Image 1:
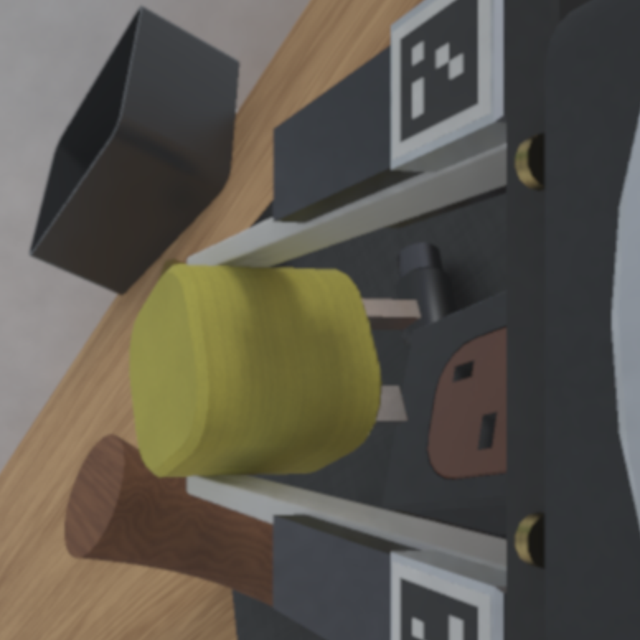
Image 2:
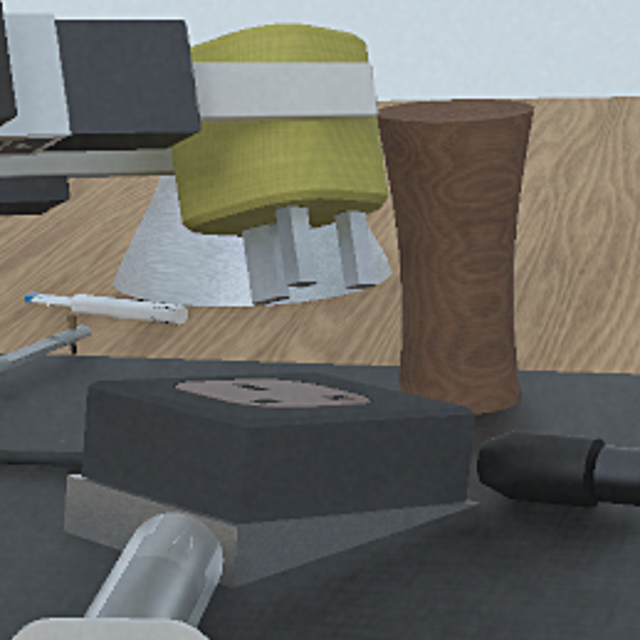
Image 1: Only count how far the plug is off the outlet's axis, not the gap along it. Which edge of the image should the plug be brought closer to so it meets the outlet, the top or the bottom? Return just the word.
top
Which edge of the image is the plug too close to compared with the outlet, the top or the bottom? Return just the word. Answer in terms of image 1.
bottom
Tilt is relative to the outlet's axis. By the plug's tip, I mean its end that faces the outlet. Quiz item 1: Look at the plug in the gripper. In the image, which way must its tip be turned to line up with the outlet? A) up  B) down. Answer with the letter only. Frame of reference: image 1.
B
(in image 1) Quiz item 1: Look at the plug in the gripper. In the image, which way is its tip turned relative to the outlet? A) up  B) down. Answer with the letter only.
A
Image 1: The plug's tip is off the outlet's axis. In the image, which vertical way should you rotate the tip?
Down
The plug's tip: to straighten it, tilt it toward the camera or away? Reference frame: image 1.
Toward, by 8°.
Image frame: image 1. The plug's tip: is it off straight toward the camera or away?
Away, by 8°.
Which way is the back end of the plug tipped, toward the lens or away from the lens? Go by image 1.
Toward the lens
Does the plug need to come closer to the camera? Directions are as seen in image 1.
Yes.
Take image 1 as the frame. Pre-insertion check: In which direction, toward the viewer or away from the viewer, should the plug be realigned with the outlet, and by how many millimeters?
Toward the viewer, 4.6 mm
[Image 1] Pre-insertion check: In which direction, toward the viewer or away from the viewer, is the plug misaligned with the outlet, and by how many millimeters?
Away from the viewer, 4.6 mm
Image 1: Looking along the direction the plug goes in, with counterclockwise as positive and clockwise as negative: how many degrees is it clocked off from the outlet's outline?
10°
